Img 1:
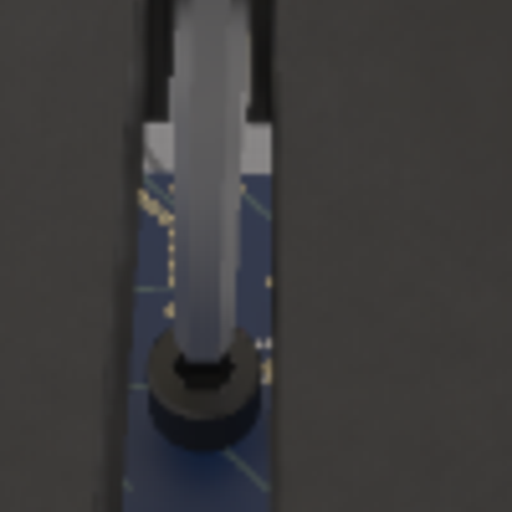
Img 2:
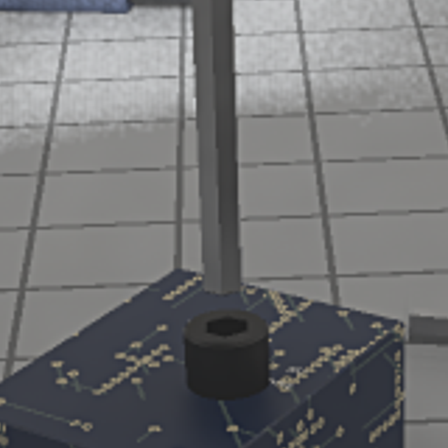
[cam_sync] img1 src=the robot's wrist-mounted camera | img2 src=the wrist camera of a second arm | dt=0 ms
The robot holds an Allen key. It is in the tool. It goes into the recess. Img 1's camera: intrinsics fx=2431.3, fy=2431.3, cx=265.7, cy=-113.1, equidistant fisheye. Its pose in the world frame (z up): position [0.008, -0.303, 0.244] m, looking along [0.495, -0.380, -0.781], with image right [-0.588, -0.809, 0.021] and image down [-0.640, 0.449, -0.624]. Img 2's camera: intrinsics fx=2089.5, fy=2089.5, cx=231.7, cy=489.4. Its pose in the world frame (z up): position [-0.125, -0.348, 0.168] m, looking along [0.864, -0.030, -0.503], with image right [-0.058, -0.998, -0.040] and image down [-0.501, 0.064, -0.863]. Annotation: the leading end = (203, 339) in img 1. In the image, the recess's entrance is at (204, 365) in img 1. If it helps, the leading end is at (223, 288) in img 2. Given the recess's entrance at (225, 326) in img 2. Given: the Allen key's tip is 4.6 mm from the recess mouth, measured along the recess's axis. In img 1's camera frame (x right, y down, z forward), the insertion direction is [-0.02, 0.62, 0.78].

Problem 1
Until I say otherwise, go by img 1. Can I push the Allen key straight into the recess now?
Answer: Yes. It's lined up and straight, so guide it straight in.
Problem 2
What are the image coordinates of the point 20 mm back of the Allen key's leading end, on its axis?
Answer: (206, 209)
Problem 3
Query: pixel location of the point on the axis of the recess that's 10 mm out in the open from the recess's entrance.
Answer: (204, 305)
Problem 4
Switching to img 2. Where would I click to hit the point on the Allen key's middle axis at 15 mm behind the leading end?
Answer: (218, 157)
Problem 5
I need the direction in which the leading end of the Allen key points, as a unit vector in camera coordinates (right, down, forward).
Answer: [0.03, 0.86, 0.51]
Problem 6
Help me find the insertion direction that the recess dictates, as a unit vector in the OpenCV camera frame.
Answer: [0.04, 0.86, 0.50]
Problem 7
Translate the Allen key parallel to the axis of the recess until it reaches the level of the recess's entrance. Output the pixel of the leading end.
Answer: (224, 326)
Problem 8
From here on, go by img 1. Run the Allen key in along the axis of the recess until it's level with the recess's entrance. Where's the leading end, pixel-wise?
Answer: (203, 366)
